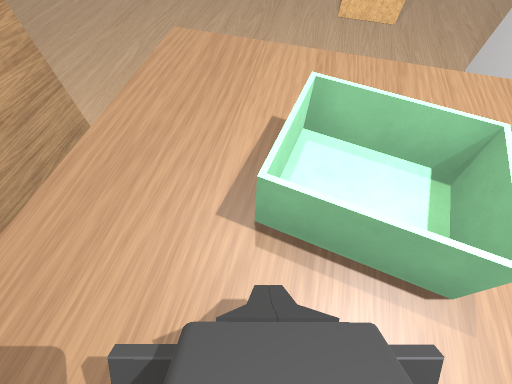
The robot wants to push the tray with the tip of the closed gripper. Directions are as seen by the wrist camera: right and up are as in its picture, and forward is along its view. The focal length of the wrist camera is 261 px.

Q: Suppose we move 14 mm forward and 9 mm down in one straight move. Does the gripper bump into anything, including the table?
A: No.
